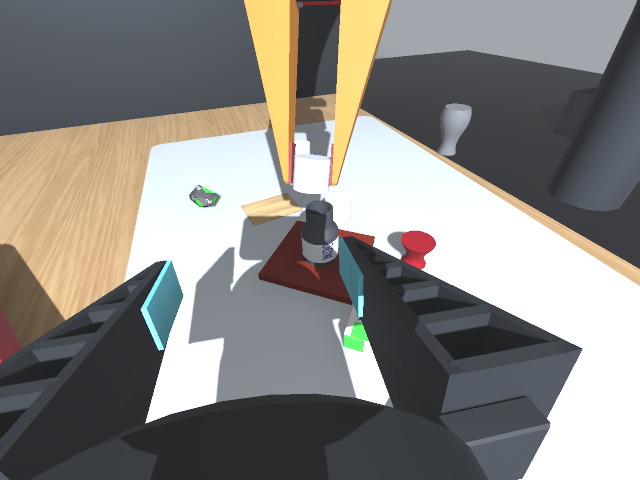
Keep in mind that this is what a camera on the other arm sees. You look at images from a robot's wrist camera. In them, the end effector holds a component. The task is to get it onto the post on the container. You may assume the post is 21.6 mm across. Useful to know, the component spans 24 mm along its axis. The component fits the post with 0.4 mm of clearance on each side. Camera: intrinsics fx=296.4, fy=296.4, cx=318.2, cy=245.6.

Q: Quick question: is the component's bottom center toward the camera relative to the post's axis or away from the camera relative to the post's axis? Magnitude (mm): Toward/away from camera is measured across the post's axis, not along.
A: Away, 4.4 mm

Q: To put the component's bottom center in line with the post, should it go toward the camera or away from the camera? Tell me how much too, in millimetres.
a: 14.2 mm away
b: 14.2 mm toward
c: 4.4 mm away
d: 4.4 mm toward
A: d

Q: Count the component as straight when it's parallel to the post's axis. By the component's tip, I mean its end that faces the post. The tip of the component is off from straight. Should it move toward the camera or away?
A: away

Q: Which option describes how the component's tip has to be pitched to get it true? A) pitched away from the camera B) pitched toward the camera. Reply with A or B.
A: A

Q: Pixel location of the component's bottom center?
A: [310, 189]

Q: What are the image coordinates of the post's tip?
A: [319, 207]

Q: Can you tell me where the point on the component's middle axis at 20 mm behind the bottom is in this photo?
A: [312, 162]

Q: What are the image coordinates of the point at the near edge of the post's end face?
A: [319, 214]

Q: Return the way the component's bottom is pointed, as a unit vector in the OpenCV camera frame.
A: [-0.09, 0.91, 0.40]

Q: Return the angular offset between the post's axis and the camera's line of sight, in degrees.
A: 57°

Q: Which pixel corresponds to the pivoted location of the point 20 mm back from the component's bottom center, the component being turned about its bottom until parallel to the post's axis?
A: [309, 164]

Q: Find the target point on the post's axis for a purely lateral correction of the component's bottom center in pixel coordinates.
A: [318, 192]

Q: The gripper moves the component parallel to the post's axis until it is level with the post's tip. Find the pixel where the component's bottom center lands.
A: [311, 204]
